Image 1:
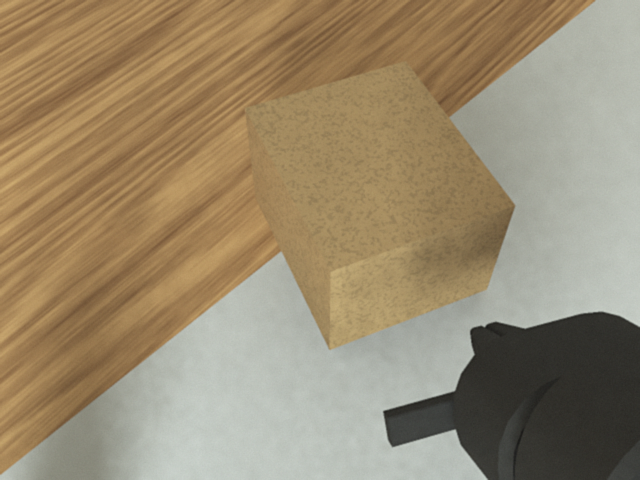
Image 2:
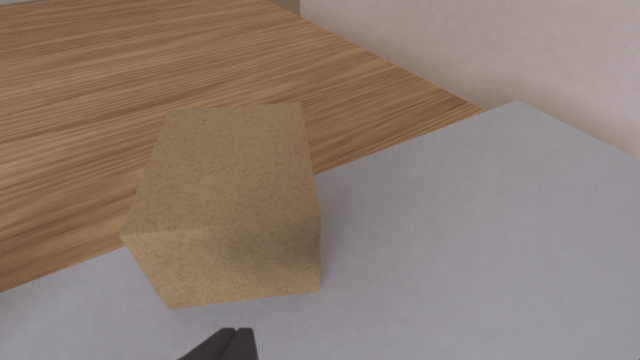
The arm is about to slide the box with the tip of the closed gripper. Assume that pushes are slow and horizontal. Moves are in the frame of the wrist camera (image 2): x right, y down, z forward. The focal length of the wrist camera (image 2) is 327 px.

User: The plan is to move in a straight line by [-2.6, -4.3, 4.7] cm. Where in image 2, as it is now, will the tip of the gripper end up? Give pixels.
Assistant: [211, 215]

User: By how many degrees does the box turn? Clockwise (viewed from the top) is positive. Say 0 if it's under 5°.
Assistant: 9

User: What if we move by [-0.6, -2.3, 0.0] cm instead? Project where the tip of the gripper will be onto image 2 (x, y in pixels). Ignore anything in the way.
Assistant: [221, 280]

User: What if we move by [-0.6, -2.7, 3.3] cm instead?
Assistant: [241, 251]

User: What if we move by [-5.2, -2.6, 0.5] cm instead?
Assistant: [112, 267]

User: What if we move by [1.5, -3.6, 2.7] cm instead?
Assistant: [283, 234]

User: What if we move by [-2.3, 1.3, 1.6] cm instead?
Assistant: [194, 351]

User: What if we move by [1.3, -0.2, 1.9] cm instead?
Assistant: [275, 314]

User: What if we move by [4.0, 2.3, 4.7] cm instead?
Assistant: [334, 339]

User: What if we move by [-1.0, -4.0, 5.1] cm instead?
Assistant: [241, 220]
